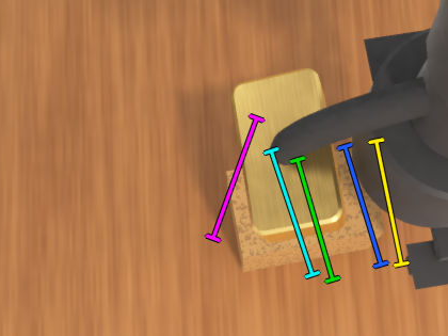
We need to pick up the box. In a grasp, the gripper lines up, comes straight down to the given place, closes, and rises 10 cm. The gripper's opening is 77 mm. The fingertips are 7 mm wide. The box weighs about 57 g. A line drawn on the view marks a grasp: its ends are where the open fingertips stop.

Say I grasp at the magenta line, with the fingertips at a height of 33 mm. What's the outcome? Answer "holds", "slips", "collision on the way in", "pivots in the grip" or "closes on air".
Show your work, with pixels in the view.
Open fingertips: (213, 238) and (256, 118)
Way in: clear.
The fingers overlap it by 25 mm from their tips.
They meet a corner or a slope.
That's too steep for friction to hold.
Answer: slips
